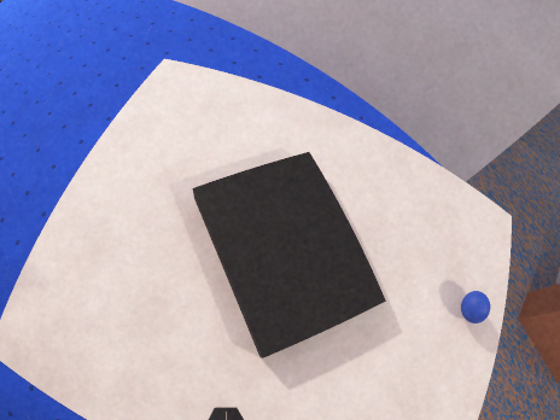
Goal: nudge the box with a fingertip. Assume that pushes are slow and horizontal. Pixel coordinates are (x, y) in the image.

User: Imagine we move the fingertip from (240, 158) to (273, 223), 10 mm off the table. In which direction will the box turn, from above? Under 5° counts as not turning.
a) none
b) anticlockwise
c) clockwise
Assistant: a
